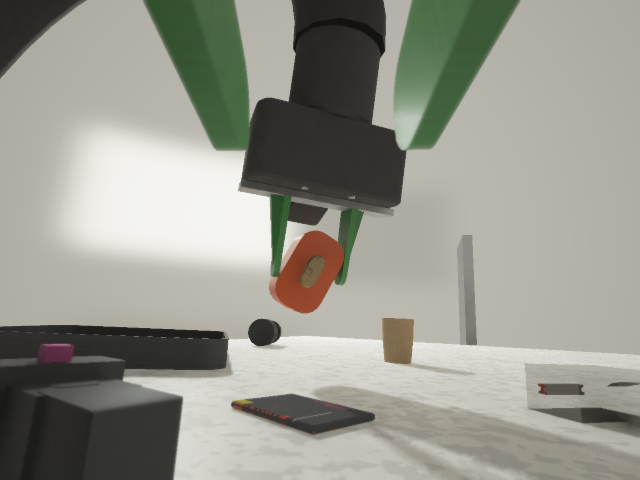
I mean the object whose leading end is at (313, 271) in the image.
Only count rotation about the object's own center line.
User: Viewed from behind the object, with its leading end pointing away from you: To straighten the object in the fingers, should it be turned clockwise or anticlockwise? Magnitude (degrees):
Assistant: clockwise, 23°
